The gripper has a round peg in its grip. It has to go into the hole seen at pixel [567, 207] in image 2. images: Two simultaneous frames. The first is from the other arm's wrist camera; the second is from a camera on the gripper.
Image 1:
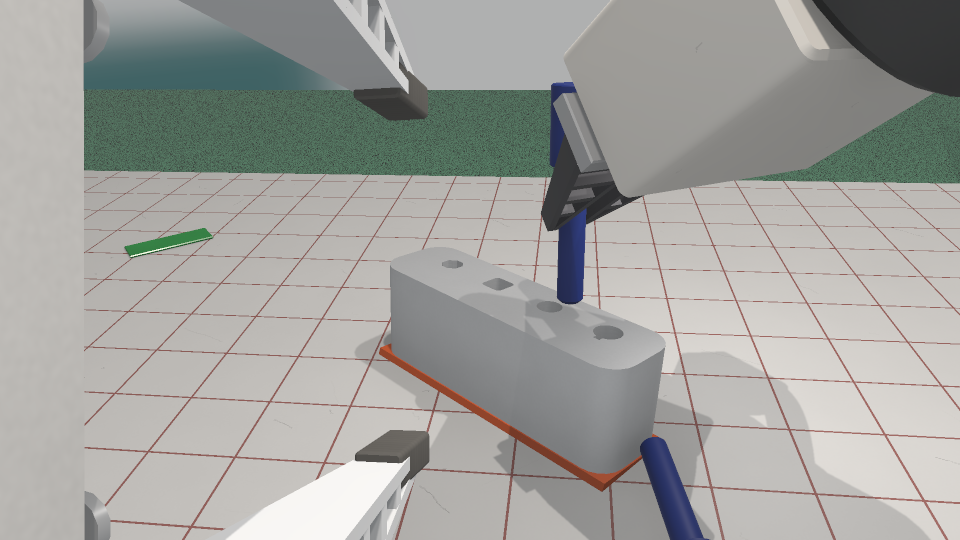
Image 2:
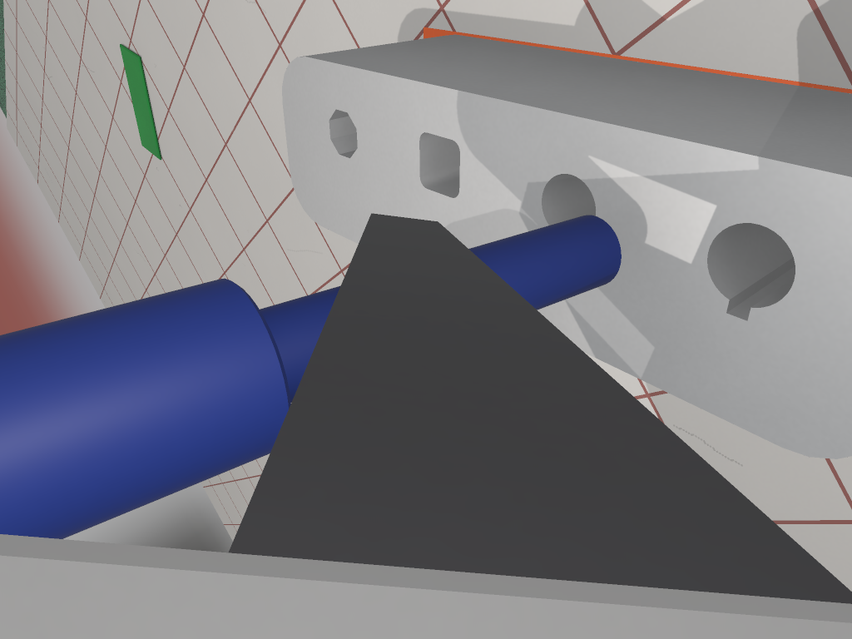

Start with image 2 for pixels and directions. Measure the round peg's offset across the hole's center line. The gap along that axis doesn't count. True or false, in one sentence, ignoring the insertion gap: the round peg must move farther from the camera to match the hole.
True, it must move farther from the camera.
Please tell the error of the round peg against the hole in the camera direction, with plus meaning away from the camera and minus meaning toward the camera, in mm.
-8.0 mm
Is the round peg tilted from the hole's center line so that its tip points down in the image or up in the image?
Down
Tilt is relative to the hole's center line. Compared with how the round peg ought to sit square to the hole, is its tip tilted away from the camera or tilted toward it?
Toward it
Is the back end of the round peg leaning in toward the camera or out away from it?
away
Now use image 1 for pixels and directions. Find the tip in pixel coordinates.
[569, 301]
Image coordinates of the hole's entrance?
[549, 306]
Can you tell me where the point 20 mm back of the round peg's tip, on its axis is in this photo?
[571, 251]
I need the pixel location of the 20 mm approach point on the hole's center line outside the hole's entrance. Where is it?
[553, 260]
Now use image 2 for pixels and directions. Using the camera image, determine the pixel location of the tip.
[599, 248]
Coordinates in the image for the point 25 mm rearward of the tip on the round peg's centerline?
[462, 293]
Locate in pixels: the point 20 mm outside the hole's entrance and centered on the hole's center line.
[478, 242]
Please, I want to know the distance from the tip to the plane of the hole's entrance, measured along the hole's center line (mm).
6.8
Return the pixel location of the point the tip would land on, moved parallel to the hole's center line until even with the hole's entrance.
[626, 235]
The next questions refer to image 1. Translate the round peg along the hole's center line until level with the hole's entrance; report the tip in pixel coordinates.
[568, 316]
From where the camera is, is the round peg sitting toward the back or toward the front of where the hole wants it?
front
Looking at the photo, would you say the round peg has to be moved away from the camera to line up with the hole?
Yes
